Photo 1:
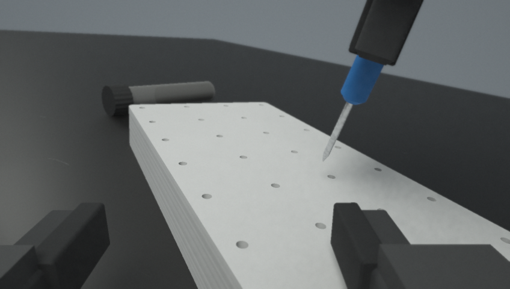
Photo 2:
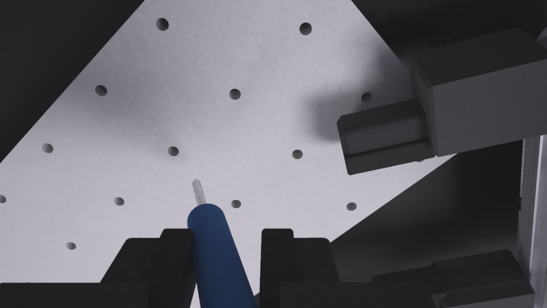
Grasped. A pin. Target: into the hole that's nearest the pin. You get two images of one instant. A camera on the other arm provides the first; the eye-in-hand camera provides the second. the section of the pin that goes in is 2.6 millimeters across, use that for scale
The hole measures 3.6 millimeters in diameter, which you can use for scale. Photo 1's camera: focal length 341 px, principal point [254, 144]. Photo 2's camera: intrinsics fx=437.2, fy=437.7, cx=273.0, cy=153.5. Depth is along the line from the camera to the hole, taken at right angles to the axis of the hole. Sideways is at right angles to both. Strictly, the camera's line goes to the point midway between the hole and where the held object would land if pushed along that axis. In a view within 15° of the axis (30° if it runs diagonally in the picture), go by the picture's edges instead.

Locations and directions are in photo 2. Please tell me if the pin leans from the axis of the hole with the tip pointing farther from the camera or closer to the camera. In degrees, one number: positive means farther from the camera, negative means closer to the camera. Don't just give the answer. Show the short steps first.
Tip at [195, 179]
50 mm back along its center line: [216, 259]
If it were straight, that would be at [160, 303]
The difference has a component of 48.6 px closer to the camera
At about 3.56 px/mm, that's 48.6 / 3.56 = 13.7 mm
Its back end leans asin(13.7 / 50) = 16° that way, so its tip points farther from the camera
=> +16
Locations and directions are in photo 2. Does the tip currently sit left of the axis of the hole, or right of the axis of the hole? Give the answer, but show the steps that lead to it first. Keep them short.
Tip at [195, 179], hole at [173, 151]
Gap along the axis ≈ 9.5 mm
Pushed straight in, it lands at [199, 164]
Its miss has a component of 29.2 px right
Scale that way ≈ 3.08 px/mm
Offset = 29.2 / 3.08 = 9.5 mm
=> right
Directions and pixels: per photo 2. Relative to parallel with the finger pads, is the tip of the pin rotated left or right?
left
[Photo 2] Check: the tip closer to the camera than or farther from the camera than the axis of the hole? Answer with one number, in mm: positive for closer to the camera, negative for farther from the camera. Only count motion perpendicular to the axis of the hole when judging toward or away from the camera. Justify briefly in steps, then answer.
Photo 2: tip at [195, 179], hole at [173, 151]
Photo 1: tip at [322, 161], hole at [331, 176]
Let g be the gap along the axis, d the offset away from photo 2's camera, and s the offset to the right in photo 2
s ≈ 9.5 mm
In photo 2 it looks 5.6 mm out along the axis: 0.51 g + 0.86 d - 0.05 s = 5.6
In photo 1 it looks 5.4 mm out along the axis: 0.92 g + 0.14 d - 0.38 s = 5.4
Solving: g = 9.6 mm, d = 1.4 mm
=> -1.4
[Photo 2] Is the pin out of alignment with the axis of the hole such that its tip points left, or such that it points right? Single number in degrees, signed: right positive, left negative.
-9
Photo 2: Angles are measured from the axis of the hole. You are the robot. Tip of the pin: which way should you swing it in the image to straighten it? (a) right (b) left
a
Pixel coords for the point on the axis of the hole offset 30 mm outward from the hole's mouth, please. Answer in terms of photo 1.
[345, 110]
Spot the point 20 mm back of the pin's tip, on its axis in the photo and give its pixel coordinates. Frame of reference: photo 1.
[341, 121]
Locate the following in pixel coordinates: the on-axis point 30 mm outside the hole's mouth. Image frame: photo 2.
[151, 204]
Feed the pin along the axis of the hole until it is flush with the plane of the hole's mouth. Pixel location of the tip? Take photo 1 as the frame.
[318, 182]
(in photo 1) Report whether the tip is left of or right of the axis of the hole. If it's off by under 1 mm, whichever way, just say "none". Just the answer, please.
left
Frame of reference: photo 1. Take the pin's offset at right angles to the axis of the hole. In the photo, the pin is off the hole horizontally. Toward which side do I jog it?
The right side
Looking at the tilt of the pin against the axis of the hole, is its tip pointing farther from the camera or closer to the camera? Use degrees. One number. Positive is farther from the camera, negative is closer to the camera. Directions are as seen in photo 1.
+14
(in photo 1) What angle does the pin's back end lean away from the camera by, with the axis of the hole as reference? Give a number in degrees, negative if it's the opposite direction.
-14
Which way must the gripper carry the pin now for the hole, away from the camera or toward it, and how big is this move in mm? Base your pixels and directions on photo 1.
Away from the camera, 8.3 mm.
